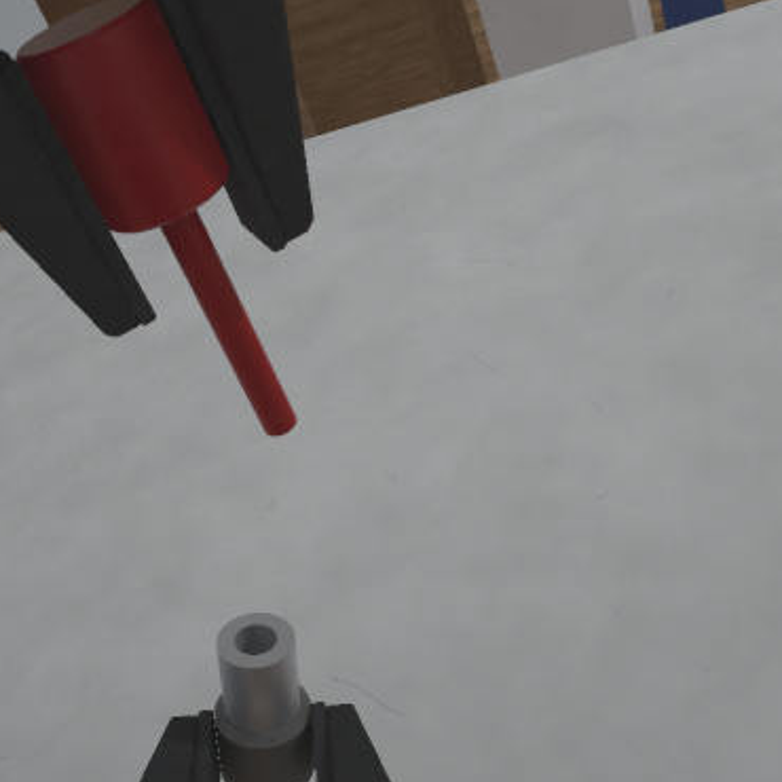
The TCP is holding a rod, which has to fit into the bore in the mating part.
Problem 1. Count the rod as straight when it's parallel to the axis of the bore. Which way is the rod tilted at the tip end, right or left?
Right

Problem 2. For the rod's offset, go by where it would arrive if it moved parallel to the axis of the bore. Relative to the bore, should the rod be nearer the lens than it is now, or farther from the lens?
Nearer

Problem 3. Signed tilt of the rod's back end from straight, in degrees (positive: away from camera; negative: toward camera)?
-8°

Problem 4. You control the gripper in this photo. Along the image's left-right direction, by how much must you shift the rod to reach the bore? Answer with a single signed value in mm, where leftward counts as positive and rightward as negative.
+5.7 mm

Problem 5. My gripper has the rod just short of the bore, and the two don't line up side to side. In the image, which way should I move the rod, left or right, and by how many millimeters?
Left, 5.7 mm

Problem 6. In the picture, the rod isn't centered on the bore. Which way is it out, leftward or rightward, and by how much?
Rightward, 5.7 mm
